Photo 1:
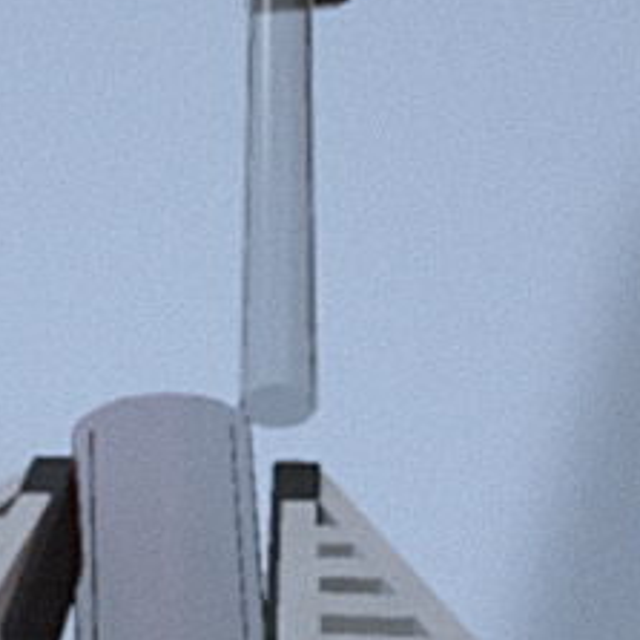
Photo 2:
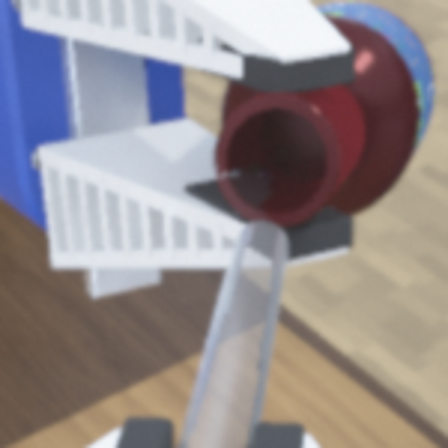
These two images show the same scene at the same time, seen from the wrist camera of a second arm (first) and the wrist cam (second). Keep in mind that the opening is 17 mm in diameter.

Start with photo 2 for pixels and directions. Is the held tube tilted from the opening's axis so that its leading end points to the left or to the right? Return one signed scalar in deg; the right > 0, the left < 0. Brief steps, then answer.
Leading end at (261, 248)
50 mm back along its center line: (236, 363)
If it were straight, that would be at (189, 335)
The difference has a component of 46.6 px to the right
At about 7.34 px/mm, that's 46.6 / 7.34 = 6.3 mm
Its tail end leans asin(6.3 / 50) = 7° that way, so its leading end points to the left
So: -7

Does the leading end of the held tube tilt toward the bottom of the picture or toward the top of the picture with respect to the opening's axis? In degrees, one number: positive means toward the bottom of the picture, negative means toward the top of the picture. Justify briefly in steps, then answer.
Leading end at (261, 248)
50 mm back along its center line: (236, 363)
If it were straight, that would be at (189, 335)
The difference has a component of 26.0 px toward the bottom of the picture
At about 7.23 px/mm, that's 26.0 / 7.23 = 3.6 mm
Its tail end leans asin(3.6 / 50) = 4° that way, so its leading end points toward the top of the picture
So: -4

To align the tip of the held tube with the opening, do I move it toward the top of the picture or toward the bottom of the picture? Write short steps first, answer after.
Leading end at (261, 248), opening at (275, 162)
Gap along the axis ≈ 1.2 mm
Pushed straight in, it lands at (263, 246)
Its miss has a component of 84.4 px toward the bottom of the picture
Scale that way ≈ 6.13 px/mm
Offset = 84.4 / 6.13 = 13.8 mm
So: Up

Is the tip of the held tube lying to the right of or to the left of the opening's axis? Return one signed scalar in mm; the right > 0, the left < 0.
-1.7

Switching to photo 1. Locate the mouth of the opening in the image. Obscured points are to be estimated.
(161, 434)

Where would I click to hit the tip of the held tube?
(277, 406)

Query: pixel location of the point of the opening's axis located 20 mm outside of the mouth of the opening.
(154, 287)

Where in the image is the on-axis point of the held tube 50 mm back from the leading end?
(279, 94)

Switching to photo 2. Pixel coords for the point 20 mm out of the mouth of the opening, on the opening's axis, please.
(251, 185)

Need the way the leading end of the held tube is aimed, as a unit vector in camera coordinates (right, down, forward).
[0.13, -0.51, 0.85]

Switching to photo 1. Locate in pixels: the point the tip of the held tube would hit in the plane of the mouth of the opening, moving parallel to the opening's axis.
(278, 416)

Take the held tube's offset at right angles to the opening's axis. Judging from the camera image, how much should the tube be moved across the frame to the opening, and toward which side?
13.7 mm toward the left

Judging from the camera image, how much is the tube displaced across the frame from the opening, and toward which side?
13.7 mm toward the right

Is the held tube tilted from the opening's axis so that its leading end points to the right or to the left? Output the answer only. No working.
Left

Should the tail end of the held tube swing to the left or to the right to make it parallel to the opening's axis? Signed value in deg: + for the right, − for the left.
-4
